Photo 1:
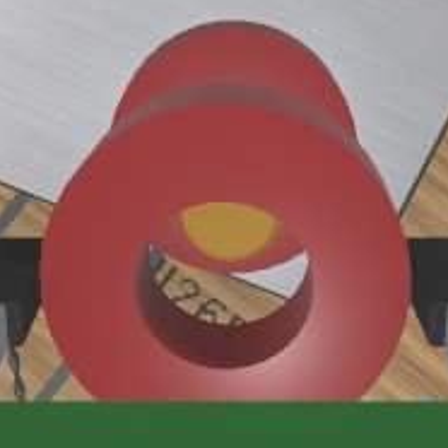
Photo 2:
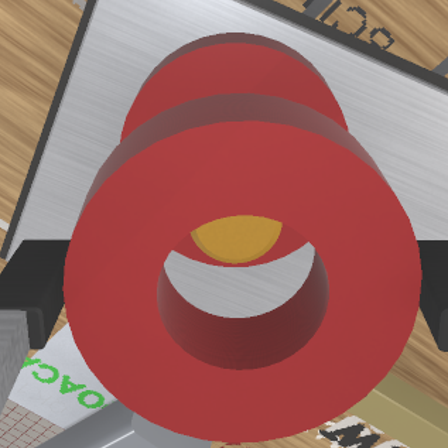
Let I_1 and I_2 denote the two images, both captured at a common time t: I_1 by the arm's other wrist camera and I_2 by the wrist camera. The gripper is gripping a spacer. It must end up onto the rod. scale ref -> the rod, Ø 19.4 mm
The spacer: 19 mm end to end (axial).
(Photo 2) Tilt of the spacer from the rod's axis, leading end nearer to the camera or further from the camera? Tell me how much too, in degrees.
Nearer, 1°

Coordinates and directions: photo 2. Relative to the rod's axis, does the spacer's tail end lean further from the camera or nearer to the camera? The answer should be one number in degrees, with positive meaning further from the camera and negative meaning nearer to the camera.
+1

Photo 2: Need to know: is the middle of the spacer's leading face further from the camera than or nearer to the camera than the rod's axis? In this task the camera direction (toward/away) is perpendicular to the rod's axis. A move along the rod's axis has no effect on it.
Nearer

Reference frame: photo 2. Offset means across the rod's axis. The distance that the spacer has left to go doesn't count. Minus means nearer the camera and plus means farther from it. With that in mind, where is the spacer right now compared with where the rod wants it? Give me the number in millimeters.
-1 mm

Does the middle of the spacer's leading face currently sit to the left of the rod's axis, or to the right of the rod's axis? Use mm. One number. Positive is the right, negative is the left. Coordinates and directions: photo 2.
+1

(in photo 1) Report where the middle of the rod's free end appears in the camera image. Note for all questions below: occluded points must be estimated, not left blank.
[232, 216]

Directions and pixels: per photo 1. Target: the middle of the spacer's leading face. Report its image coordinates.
[228, 249]

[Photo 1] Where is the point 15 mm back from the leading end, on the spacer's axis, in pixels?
[224, 280]

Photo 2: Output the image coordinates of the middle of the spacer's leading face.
[238, 250]

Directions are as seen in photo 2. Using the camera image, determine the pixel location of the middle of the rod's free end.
[235, 222]

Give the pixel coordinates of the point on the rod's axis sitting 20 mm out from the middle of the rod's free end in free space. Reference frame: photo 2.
[235, 261]

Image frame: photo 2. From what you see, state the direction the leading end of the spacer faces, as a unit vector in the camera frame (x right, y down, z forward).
[-0.02, -0.41, 0.91]

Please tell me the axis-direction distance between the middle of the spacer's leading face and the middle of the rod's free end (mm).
17 mm

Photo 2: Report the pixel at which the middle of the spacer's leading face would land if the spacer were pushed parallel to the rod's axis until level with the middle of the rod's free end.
[237, 219]

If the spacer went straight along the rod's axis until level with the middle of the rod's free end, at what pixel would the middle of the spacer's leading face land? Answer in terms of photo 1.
[229, 220]

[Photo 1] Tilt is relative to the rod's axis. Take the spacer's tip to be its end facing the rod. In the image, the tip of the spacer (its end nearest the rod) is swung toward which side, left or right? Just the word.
right

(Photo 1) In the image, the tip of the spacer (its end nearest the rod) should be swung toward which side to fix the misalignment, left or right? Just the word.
left

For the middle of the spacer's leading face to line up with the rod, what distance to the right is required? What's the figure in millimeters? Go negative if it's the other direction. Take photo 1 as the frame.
+1
